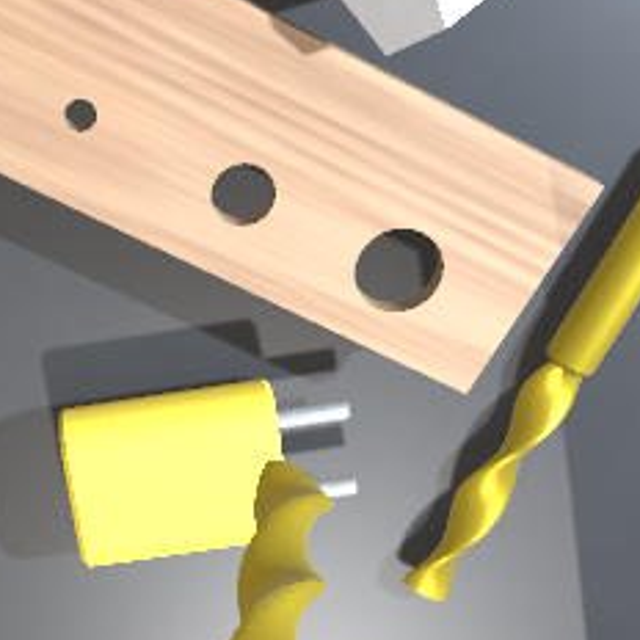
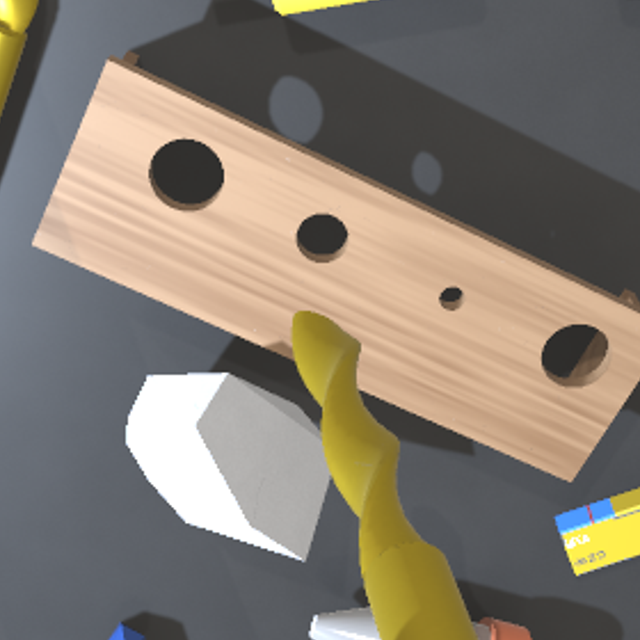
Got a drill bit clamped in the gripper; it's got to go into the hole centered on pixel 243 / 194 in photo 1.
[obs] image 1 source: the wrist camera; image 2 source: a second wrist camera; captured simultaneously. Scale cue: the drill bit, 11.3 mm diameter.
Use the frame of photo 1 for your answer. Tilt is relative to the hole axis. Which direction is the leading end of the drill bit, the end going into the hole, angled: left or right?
right

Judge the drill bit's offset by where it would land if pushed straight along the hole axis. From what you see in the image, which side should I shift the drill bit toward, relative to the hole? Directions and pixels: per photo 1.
The right

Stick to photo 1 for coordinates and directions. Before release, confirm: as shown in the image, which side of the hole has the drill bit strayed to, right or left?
Left

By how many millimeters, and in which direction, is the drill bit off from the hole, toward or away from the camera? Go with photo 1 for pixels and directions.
15.1 mm away from the camera

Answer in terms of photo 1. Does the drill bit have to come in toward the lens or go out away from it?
in

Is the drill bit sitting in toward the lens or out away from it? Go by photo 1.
out

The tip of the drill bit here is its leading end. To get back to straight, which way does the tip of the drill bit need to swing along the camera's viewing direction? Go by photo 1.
Toward the camera

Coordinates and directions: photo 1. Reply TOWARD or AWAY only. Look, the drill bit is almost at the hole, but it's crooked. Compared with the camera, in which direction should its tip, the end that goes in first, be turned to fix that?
TOWARD
